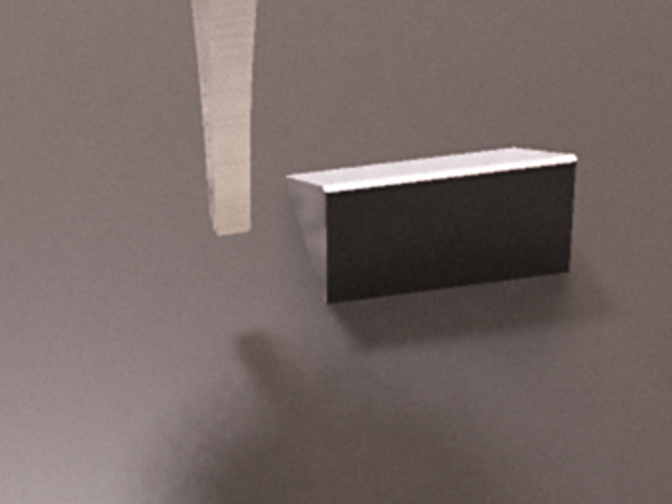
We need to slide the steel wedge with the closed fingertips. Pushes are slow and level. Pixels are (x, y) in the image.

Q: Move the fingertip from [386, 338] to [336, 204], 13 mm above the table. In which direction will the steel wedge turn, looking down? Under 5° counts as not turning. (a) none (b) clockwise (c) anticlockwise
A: b
